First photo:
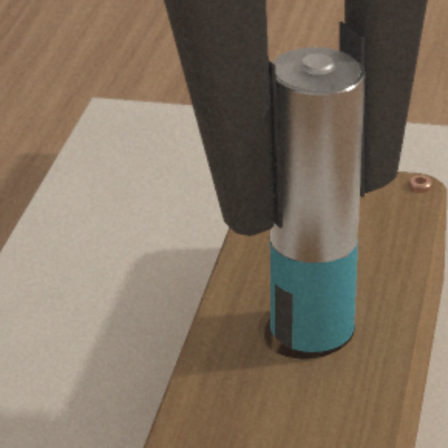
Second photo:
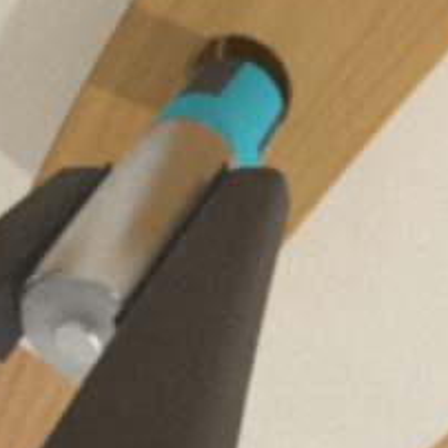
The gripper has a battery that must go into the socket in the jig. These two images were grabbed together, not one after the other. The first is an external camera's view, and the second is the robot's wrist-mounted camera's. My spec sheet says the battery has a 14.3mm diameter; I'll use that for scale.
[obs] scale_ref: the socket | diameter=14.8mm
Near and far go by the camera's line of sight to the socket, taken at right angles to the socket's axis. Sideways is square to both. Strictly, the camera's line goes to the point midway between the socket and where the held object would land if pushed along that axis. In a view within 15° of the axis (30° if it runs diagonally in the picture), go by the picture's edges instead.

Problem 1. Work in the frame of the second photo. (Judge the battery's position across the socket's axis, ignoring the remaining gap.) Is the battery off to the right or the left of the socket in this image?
The right
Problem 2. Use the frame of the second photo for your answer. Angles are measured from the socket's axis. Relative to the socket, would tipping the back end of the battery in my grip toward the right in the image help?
No
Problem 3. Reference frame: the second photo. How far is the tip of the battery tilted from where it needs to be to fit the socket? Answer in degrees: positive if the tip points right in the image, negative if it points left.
-2°
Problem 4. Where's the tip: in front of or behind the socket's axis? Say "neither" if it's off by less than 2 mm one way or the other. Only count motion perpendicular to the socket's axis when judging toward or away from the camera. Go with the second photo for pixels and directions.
neither
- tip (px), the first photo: (312, 326)
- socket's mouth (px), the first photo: (306, 327)
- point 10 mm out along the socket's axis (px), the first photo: (305, 281)
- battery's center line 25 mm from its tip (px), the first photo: (314, 205)
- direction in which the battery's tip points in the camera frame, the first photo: [-0.06, 0.80, 0.59]
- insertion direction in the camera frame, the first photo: [-0.02, 0.80, 0.60]
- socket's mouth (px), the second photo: (237, 87)
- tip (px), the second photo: (234, 105)
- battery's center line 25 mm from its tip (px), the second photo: (169, 197)
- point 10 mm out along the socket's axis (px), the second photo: (210, 117)
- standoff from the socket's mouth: 1.6 mm
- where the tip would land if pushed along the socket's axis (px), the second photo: (238, 100)
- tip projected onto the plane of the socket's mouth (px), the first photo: (312, 333)
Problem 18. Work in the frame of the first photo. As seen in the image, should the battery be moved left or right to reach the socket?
Left
